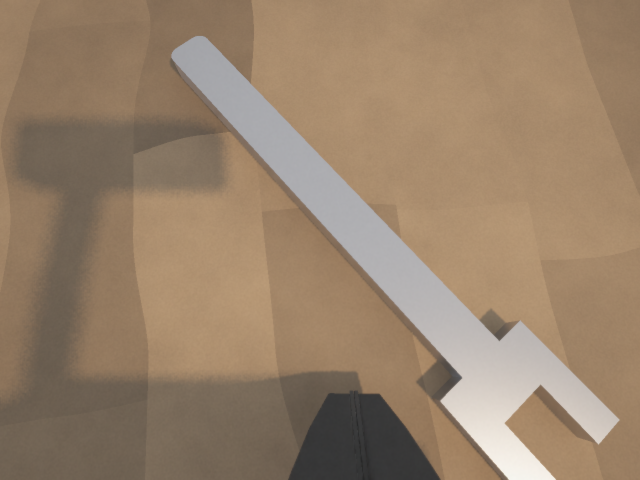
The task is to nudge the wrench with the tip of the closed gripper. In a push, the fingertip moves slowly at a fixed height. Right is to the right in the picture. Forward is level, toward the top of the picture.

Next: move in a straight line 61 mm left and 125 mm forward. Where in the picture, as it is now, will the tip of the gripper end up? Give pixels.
(200, 86)

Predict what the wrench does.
It slides along with almost no turn.
